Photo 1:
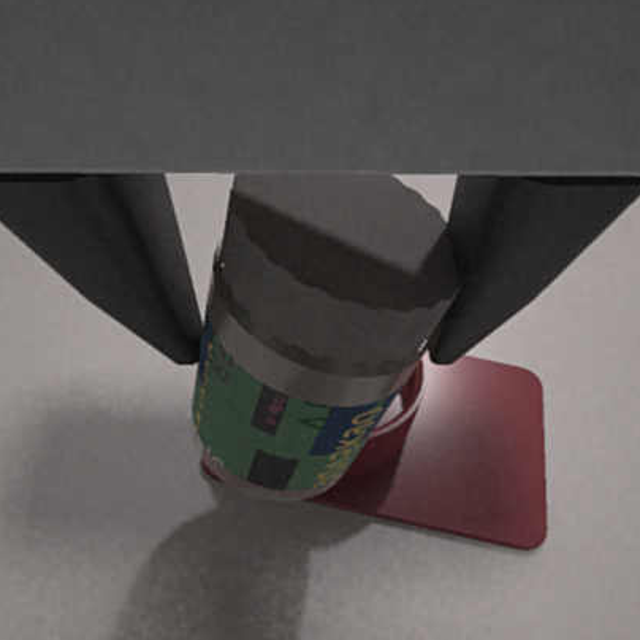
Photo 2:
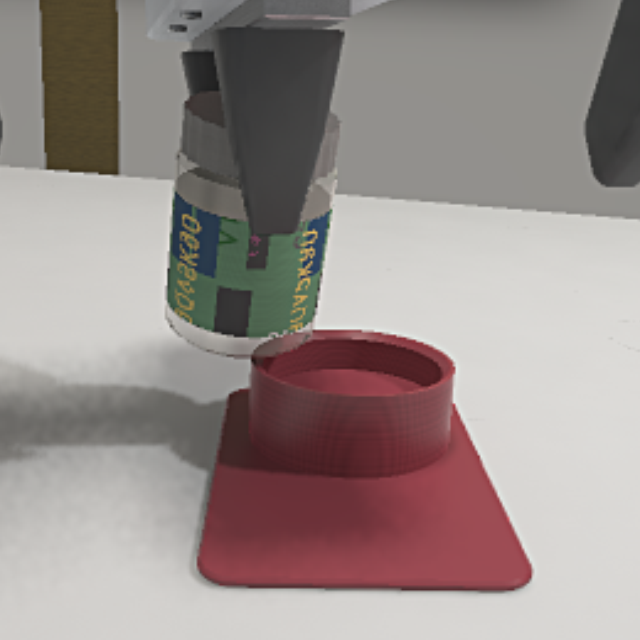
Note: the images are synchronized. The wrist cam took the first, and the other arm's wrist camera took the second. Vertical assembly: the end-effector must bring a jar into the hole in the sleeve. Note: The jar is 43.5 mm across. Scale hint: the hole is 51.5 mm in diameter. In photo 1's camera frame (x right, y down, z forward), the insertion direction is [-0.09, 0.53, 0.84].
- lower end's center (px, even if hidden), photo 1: (274, 429)
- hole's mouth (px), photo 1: (336, 360)
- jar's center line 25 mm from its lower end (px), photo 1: (298, 369)
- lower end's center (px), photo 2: (239, 323)
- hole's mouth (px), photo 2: (352, 359)
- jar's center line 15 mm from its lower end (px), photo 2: (244, 277)
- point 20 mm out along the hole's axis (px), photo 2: (356, 291)
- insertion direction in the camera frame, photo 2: [-0.05, 0.97, 0.26]
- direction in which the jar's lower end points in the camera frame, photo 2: [-0.14, 0.88, 0.45]
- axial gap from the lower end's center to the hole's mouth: 6.6 mm
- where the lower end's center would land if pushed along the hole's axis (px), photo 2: (239, 344)
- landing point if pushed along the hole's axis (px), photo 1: (274, 442)

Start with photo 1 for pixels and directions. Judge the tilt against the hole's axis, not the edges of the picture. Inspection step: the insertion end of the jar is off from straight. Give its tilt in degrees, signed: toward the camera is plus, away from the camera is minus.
3°

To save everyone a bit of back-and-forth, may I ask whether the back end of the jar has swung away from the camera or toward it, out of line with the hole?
Away

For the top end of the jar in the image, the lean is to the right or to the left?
right

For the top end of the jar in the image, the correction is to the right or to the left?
left

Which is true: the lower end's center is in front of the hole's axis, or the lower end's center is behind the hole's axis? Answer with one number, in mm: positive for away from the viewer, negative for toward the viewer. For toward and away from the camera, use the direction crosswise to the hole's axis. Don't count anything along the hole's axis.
-30.6

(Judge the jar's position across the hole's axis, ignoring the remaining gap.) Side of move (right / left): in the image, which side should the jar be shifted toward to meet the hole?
Right

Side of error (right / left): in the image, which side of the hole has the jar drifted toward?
Left
